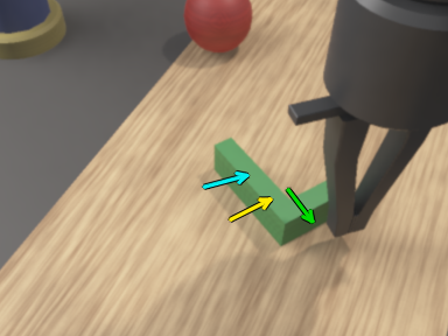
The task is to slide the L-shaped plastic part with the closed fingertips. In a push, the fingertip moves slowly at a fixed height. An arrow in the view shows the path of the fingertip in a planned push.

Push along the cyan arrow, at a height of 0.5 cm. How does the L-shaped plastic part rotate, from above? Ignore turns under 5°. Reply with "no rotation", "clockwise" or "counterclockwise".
clockwise
